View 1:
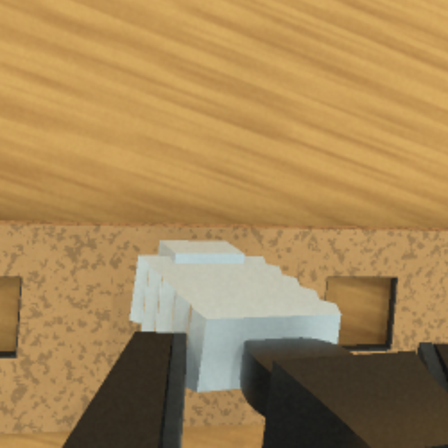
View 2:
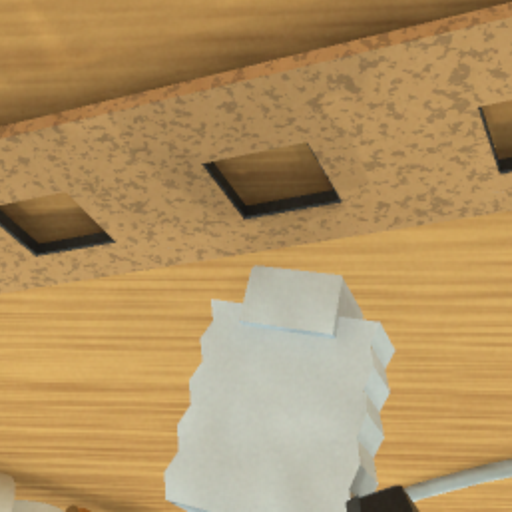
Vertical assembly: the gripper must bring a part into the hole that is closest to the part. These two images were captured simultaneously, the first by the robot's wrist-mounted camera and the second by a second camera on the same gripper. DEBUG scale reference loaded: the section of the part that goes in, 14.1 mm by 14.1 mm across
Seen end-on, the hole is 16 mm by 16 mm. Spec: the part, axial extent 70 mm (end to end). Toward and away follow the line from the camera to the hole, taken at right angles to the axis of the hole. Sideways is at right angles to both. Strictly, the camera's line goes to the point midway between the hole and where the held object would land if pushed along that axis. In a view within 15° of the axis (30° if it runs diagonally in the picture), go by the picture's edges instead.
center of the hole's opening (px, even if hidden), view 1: (177, 315)
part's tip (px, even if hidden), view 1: (187, 276)
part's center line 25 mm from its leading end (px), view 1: (249, 330)
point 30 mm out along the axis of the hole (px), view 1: (207, 397)
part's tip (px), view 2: (309, 288)
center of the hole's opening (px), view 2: (273, 183)
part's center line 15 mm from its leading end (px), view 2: (289, 389)
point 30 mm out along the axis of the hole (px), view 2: (269, 385)
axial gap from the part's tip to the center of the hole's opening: 11.0 mm
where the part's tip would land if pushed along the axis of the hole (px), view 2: (308, 224)
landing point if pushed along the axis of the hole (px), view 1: (177, 254)
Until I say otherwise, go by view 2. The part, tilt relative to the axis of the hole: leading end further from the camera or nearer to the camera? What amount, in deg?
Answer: 7 degrees nearer
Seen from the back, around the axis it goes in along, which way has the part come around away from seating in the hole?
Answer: Clockwise
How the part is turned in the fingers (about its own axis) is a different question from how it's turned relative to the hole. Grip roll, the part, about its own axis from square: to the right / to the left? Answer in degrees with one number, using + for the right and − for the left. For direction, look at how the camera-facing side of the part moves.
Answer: 7
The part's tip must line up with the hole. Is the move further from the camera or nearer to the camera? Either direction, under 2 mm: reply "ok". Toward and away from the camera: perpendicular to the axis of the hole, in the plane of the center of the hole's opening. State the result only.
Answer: nearer
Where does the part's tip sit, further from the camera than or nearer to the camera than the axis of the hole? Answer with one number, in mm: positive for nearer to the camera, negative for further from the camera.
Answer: -11.8
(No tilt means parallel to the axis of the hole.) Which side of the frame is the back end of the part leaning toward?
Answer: Left
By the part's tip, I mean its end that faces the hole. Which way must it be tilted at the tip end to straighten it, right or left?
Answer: left
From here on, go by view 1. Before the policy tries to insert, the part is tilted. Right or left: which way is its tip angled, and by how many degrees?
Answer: Left, 13 degrees
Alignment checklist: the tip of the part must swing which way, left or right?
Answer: right
